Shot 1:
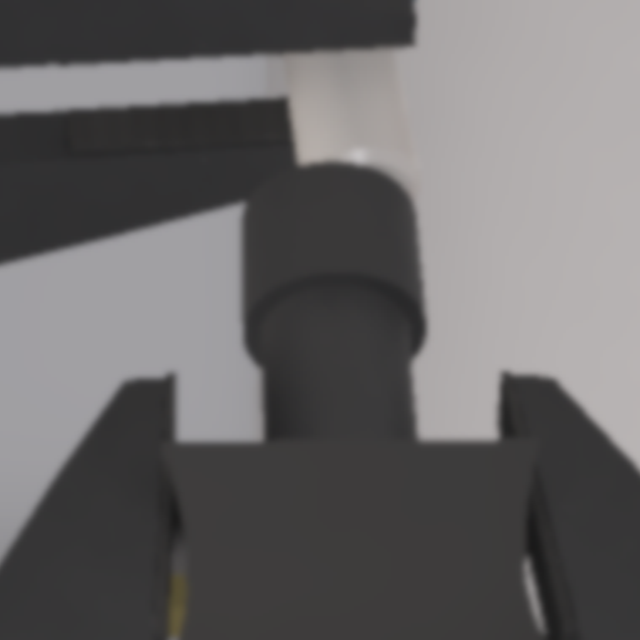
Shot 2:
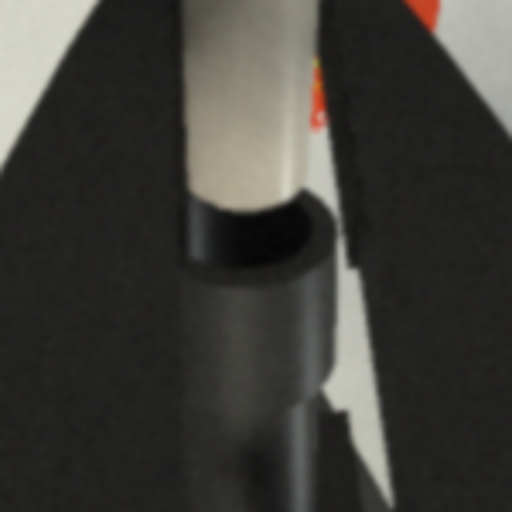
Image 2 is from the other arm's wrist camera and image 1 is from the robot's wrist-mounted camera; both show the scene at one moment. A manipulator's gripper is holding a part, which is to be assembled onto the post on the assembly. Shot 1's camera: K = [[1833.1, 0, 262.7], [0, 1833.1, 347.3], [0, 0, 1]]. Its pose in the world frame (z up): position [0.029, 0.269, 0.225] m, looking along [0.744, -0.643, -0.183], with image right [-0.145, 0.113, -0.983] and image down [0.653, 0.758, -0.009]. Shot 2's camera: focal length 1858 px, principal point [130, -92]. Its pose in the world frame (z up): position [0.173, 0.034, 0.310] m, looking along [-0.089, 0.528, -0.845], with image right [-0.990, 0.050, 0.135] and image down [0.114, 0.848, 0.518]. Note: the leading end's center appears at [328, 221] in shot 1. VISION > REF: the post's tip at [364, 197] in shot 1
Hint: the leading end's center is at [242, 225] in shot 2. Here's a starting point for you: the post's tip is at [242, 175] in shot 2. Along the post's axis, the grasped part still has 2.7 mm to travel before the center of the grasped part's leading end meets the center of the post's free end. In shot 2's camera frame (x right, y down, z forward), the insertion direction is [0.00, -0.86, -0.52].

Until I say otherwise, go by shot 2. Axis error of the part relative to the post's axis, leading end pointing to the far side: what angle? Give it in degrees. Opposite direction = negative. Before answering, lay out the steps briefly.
Leading end at [242, 225]
30 mm back along its center line: [244, 481]
If it were straight, that would be at [233, 462]
The difference has a component of 19.1 px to the near side
At about 7.99 px/mm, that's 19.1 / 7.99 = 2.4 mm
Its rear end leans asin(2.4 / 30) = 5° that way, so its leading end points to the far side
=> 5

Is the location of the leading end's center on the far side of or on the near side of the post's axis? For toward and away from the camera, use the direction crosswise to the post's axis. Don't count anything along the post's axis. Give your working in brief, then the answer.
Shot 2: leading end at [242, 225], post at [242, 175]
Shot 1: leading end at [328, 221], post at [364, 197]
Let g be the gap along the axis, d the offset away from shot 2's camera, and s the offset to the right in shot 2
s ≈ 0.2 mm
In shot 2 it looks 4.5 mm out along the axis: 0.78 g - 0.63 d = 4.5
In shot 1 it looks -3.8 mm across the axis (right is positive): 0.99 d + 0.1 s = -3.8
Solving: g = 2.7 mm, d = -3.9 mm
=> near side

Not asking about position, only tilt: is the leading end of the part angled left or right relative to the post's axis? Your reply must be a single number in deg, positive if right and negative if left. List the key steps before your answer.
Leading end at [242, 225]
30 mm back along its center line: [244, 481]
If it were straight, that would be at [233, 462]
The difference has a component of 11.8 px right
At about 10.35 px/mm, that's 11.8 / 10.35 = 1.1 mm
Its rear end leans asin(1.1 / 30) = 2° that way, so its leading end points left
=> -2

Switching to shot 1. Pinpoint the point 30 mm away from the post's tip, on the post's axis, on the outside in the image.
[409, 450]

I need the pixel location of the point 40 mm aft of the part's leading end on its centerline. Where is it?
[347, 573]

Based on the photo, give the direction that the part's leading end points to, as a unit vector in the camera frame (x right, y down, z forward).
[-0.02, -0.77, 0.64]

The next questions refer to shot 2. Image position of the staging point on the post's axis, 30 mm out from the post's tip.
[233, 413]

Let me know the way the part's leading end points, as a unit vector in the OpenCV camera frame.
[-0.03, -0.90, -0.44]

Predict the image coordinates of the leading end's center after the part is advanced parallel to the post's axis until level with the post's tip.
[243, 202]

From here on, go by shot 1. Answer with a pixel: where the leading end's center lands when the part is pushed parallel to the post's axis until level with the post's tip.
[325, 200]

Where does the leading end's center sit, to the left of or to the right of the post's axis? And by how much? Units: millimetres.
left, 3.8 mm

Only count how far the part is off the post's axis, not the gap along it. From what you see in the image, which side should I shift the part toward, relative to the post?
The right
